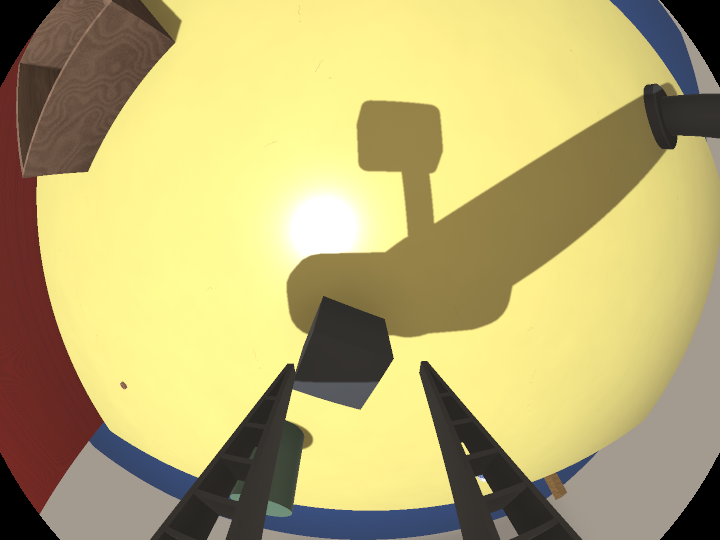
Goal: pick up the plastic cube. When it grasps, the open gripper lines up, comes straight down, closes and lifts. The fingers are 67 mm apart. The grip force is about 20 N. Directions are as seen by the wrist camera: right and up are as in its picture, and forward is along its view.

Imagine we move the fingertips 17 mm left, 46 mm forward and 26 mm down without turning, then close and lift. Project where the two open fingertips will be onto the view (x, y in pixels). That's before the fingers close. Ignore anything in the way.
(290, 376) and (381, 377)

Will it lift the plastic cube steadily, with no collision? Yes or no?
No

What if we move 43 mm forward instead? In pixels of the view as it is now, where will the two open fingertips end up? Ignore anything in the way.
(309, 346) and (406, 344)

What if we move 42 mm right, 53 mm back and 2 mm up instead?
(382, 424) and (545, 393)
